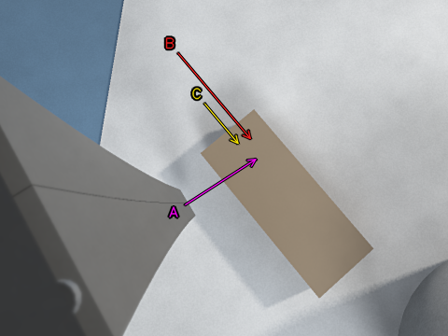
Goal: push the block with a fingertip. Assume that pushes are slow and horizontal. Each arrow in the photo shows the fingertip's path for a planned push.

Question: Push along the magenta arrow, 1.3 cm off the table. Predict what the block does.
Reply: It slides, and turns clockwise by about 20° (seen from above).
